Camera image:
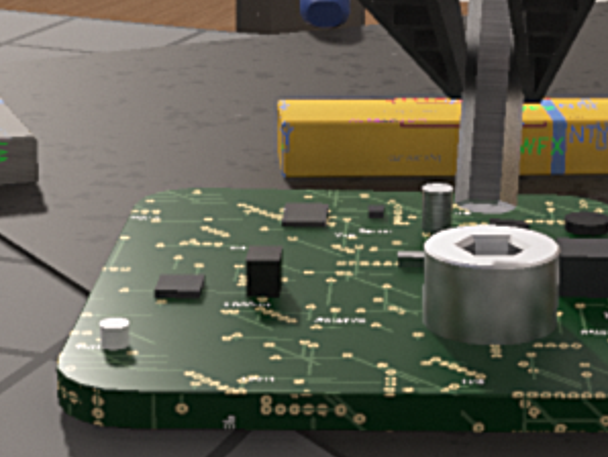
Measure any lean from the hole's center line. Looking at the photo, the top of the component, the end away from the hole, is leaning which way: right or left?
right
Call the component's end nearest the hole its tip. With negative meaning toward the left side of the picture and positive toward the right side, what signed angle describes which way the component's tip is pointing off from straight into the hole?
-2°
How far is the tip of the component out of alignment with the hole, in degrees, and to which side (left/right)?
2 degrees, left
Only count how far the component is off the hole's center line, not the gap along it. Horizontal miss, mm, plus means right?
-1.2 mm
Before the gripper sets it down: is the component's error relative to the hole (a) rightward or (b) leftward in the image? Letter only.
b
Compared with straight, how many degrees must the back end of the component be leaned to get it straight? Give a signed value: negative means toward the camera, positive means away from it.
-27°
